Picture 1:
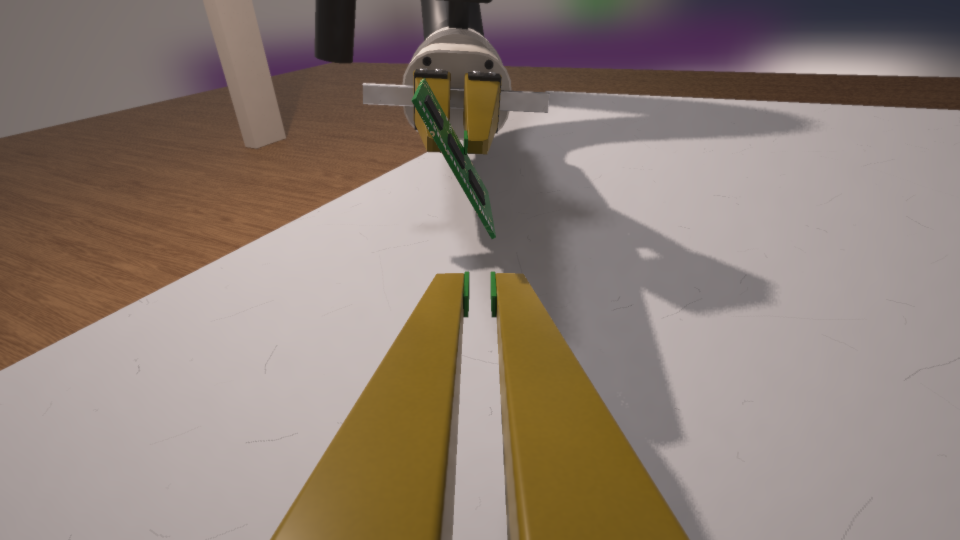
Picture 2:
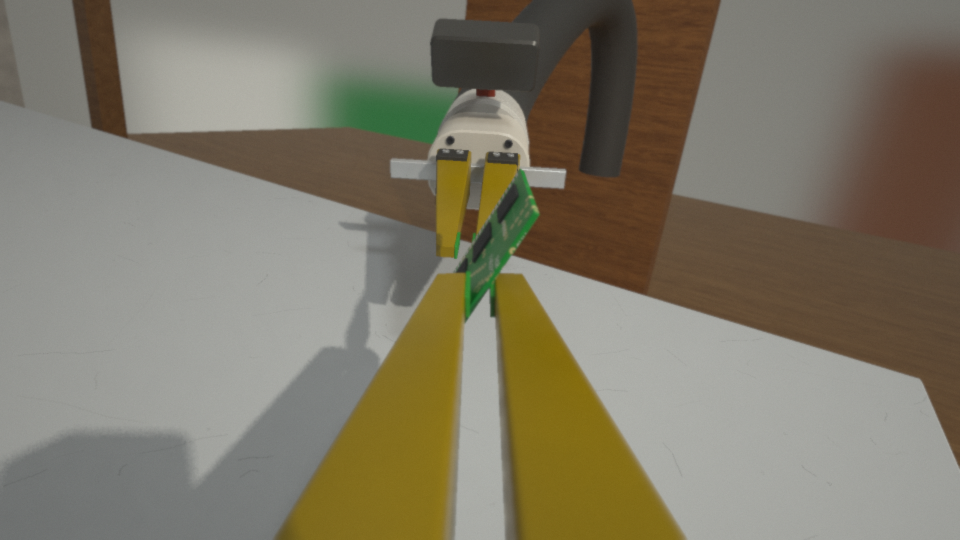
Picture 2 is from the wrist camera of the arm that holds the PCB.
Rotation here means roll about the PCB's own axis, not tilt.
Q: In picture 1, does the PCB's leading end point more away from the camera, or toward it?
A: toward

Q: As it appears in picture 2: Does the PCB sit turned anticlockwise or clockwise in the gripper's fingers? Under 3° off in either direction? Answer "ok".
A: clockwise

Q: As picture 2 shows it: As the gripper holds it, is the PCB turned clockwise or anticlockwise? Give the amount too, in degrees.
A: clockwise, 31°
